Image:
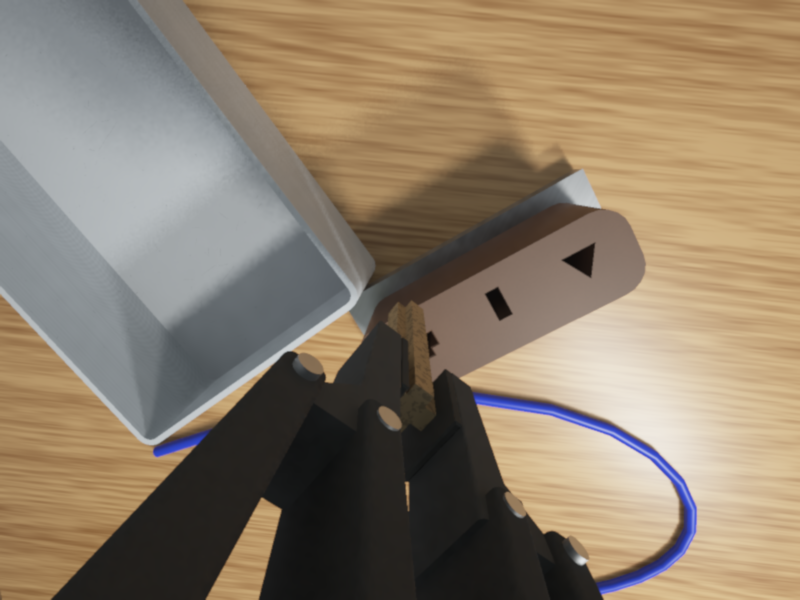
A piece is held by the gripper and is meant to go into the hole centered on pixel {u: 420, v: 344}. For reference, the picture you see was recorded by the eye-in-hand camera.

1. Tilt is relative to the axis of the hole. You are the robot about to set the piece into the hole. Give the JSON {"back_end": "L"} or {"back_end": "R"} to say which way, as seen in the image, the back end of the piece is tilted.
{"back_end": "R"}
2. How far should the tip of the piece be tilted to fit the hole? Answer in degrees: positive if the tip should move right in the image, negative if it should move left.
+3°
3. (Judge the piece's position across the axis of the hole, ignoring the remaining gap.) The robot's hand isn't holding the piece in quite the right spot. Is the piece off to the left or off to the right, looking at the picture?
It's off to the left.
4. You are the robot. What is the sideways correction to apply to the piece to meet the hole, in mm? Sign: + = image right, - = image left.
+6 mm
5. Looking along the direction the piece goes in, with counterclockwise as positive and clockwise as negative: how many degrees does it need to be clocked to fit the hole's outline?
-21°
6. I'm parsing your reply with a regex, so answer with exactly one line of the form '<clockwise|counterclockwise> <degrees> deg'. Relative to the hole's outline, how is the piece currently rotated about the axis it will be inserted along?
counterclockwise 21 deg
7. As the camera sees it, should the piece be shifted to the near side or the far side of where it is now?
the far side
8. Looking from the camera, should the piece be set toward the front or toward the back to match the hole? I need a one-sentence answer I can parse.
It should be set toward the back.
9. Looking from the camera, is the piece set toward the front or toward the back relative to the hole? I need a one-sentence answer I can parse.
It is set toward the front.
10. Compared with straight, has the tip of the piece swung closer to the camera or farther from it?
closer
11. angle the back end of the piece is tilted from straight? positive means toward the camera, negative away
-3°
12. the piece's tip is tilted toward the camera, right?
yes
